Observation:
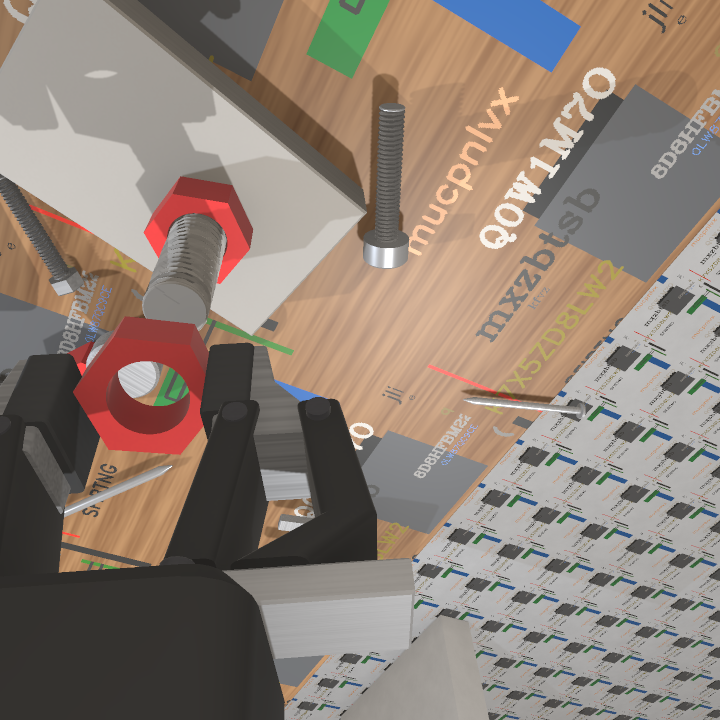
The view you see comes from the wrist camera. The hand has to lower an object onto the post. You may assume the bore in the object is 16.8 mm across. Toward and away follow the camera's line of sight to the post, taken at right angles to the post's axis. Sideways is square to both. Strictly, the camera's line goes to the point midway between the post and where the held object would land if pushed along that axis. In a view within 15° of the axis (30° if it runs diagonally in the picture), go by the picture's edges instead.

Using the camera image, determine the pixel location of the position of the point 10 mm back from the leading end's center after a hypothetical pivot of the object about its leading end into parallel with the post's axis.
(147, 401)
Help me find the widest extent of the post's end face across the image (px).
64 px
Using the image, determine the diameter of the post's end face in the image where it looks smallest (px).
50 px
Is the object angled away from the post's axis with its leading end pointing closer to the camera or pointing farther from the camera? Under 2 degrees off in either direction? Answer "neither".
farther
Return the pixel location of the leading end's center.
(156, 372)
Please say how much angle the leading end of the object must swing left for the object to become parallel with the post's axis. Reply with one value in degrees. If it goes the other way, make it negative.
0
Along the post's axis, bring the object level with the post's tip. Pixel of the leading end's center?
(167, 338)
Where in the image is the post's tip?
(175, 310)
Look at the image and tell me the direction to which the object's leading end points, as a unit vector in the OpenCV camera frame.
[-0.16, -0.38, 0.91]
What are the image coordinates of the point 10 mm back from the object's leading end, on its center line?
(150, 391)
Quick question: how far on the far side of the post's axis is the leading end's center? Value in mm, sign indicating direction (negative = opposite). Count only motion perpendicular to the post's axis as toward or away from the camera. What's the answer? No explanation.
+8.6
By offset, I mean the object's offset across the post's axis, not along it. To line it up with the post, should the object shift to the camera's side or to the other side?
the camera's side
